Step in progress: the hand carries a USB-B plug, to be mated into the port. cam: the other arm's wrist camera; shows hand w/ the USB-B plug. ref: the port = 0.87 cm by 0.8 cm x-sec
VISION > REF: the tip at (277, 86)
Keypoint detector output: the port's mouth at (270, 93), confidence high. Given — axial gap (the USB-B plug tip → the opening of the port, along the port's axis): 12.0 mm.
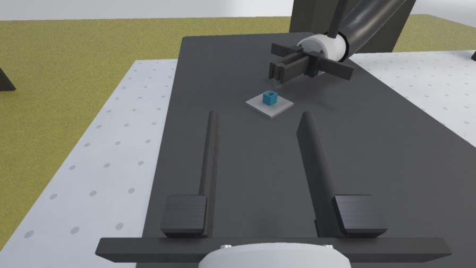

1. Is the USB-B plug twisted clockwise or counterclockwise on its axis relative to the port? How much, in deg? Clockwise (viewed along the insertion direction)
Can't tell exactly from this view: probably between 63 degrees clockwise and 13 degrees counterclockwise. A closer look or another angle would help.
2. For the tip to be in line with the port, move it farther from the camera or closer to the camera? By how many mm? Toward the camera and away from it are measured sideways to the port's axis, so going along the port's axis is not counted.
Hard to tell from this view: somewhere between 8.0 mm closer and 4.0 mm farther. I'd look again from closer, or from another side.
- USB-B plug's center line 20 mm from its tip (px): (279, 72)
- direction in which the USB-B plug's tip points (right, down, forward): [0.00, 0.76, 0.65]
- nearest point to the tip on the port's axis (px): (271, 85)
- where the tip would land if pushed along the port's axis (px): (276, 94)
